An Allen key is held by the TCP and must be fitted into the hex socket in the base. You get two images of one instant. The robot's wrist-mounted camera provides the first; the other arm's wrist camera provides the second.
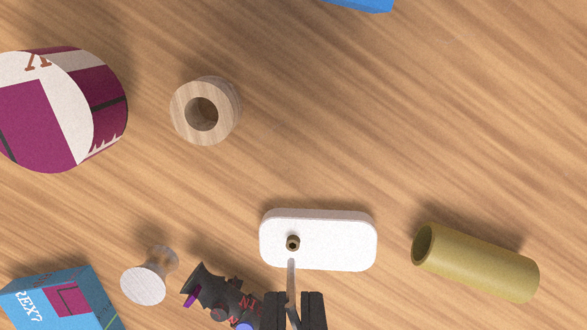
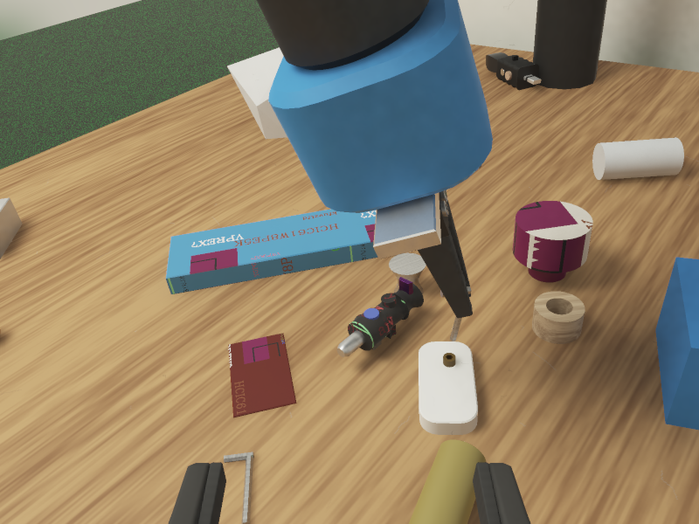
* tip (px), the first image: (291, 260)
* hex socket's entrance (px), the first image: (292, 245)
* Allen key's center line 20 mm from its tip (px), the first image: (291, 289)
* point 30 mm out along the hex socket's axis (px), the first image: (283, 296)
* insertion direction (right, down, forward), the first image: [0.10, -0.36, 0.93]
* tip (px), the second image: (452, 339)
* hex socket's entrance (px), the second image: (449, 357)
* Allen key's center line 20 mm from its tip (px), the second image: (461, 308)
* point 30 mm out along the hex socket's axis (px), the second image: (449, 307)
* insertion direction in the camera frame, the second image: [0.09, 0.81, 0.58]
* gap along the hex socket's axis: 0.012 m
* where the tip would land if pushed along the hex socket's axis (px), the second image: (452, 358)
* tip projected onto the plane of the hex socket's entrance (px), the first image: (294, 242)
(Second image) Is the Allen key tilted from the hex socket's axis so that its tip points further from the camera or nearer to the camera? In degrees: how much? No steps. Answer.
5 degrees further
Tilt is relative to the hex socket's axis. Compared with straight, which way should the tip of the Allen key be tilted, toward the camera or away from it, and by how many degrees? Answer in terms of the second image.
Toward the camera, 5°
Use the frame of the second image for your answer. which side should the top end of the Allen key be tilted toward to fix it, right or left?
left
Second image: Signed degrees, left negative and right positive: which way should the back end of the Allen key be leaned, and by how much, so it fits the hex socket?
-10°
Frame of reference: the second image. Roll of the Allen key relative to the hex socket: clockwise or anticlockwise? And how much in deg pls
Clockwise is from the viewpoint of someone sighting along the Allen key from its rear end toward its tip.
Unclear from this view: probably between 3 degrees anticlockwise and 37 degrees anticlockwise. I'd look again from closer, or from another side.
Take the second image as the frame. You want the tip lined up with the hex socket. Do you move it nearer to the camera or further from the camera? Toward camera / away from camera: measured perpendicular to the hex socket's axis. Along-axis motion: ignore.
further
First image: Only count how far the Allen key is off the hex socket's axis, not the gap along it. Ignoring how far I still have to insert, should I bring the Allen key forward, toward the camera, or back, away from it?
I should bring it back.
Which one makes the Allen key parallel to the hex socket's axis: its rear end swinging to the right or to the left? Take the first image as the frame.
left
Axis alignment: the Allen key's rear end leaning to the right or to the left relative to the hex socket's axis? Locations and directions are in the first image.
right
